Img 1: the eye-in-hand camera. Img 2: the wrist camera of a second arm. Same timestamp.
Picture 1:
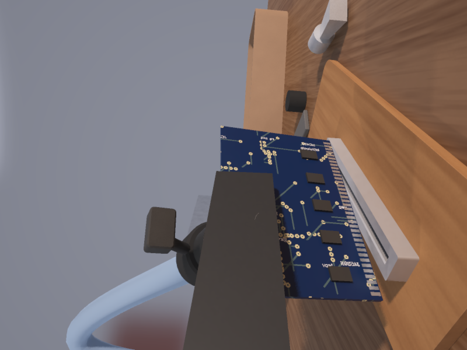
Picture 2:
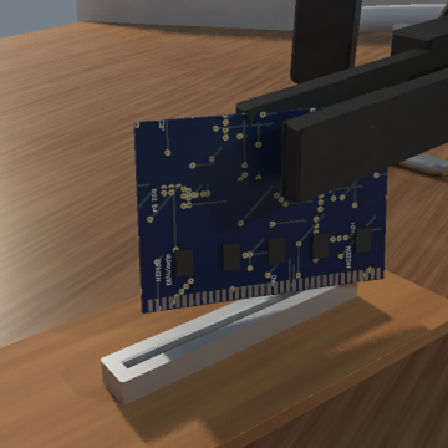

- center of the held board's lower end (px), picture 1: (350, 206)
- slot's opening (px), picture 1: (349, 191)
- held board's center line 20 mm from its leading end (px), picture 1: (305, 201)
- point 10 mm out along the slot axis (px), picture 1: (327, 190)
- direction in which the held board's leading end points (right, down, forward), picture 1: [0.98, 0.11, 0.18]
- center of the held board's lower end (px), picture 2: (267, 294)
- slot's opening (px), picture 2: (240, 314)
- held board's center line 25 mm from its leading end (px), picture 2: (267, 212)
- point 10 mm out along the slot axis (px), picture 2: (239, 283)
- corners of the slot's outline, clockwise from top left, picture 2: (123, 360), (330, 271), (337, 275), (129, 366)
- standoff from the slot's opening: 2.8 mm
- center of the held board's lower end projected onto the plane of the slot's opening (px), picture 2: (267, 302)
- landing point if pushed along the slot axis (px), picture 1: (357, 206)
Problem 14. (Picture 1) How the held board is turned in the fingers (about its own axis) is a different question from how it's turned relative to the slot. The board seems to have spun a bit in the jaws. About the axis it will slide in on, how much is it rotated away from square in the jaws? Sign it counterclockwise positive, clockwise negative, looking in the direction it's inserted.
-17°
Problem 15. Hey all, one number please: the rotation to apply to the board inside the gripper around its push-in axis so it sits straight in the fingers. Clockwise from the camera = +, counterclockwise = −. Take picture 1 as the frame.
-17°
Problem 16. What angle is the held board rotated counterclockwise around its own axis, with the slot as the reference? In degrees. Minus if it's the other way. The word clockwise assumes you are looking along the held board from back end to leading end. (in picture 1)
-17
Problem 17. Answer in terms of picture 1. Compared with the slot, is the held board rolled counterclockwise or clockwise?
clockwise
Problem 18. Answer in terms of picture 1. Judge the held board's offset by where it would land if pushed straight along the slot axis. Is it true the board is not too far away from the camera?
Yes
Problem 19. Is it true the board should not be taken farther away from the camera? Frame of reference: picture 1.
No
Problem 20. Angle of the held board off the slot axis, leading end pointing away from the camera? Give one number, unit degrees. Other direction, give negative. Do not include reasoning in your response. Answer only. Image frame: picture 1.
+8
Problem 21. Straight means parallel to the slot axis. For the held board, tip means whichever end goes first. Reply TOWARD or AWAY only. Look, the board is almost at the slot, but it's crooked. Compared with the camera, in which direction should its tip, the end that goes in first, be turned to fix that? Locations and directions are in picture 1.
TOWARD
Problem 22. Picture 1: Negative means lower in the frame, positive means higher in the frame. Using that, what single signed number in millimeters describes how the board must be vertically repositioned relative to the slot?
+6.1 mm
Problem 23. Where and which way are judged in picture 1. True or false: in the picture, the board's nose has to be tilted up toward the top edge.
True
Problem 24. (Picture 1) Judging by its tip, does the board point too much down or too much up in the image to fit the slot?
down
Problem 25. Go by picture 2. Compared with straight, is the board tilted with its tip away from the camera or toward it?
It's tilted with its tip toward the camera.
